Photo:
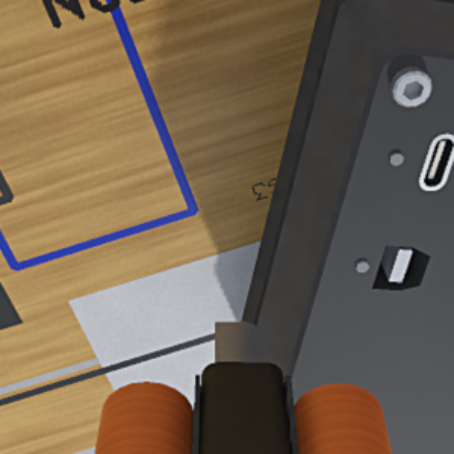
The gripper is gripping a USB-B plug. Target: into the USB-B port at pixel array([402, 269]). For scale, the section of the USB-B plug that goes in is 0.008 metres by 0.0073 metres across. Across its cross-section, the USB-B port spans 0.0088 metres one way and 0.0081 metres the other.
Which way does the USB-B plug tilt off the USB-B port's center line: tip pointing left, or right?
Right

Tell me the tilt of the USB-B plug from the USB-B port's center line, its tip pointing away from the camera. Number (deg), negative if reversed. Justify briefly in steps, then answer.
If it were straight, the USB-B plug would be seen about 44° from end-on
It's seen about 36° from end-on
Its rear end leans 44 - 36 = 8° toward the camera, so its tip points away from the camera
=> 8

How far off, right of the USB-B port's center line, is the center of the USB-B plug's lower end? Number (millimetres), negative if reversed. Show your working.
Tip at (239, 343), USB-B port at (402, 269)
Gap along the axis ≈ 11.8 mm
Pushed straight in, it lands at (230, 290)
Its miss has a component of 169.9 px left
Scale that way ≈ 6.24 px/mm
Offset = 169.9 / 6.24 = 27.2 mm
=> -27.2

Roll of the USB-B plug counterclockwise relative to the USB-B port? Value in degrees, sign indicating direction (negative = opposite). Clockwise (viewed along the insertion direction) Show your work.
Across its tip, its midline runs from (214, 343) to (264, 344)
Matched to the USB-B port, that would run from (215, 340) to (264, 347)
So it's rolled about 9° counterclockwise
=> 9
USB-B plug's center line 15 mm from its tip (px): (242, 415)
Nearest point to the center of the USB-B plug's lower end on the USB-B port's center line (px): (425, 319)
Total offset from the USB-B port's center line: 28.0 mm
